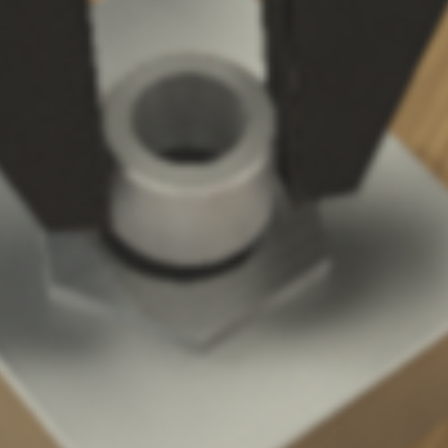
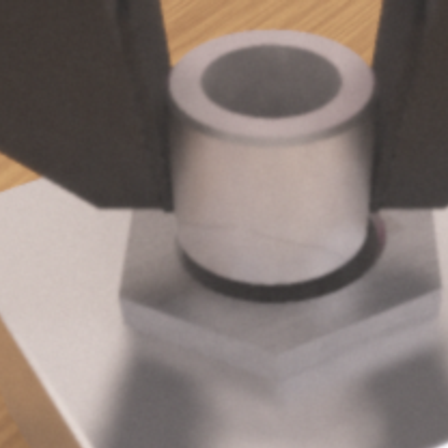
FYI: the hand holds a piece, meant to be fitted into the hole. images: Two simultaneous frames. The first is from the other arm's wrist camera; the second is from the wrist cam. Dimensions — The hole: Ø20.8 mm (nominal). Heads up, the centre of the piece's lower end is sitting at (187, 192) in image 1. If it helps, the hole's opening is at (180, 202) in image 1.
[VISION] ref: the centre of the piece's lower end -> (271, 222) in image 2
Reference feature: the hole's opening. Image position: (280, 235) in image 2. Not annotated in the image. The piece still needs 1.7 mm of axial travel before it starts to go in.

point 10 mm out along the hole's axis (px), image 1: (184, 152)
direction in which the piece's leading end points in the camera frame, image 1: [0.00, 0.53, 0.85]
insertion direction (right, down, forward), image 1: [-0.05, 0.52, 0.85]
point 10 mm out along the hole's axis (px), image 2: (276, 142)
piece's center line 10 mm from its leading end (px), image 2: (271, 127)
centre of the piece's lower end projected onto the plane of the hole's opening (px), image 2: (272, 237)
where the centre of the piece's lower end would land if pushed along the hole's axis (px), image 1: (187, 199)
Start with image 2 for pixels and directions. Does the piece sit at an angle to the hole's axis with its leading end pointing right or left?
left
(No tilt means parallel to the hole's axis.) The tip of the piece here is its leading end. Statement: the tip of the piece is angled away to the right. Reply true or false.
false
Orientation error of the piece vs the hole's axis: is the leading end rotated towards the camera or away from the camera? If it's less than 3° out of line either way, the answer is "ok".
ok
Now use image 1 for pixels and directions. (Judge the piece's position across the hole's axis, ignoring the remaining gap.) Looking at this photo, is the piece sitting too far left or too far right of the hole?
It's sitting too far right.
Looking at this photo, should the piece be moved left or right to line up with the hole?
It should be moved left.
